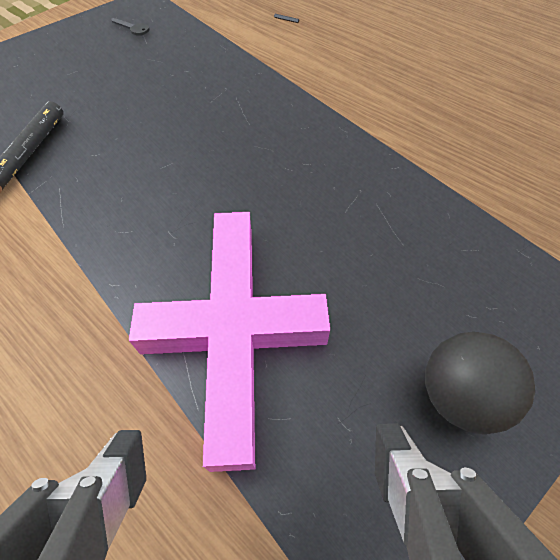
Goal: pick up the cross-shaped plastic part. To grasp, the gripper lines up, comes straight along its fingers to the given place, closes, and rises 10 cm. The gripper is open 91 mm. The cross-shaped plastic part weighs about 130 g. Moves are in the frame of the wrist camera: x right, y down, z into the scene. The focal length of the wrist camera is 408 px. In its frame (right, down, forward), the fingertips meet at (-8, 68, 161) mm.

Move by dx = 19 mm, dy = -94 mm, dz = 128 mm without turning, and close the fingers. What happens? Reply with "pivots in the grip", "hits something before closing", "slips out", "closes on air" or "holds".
hits something before closing

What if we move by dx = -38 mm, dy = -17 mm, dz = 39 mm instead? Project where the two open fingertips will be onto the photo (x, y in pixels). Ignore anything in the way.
(93, 385) and (279, 381)

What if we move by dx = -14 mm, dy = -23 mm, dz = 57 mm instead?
(153, 366) and (323, 362)

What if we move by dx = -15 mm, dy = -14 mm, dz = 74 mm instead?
(160, 374) and (318, 371)
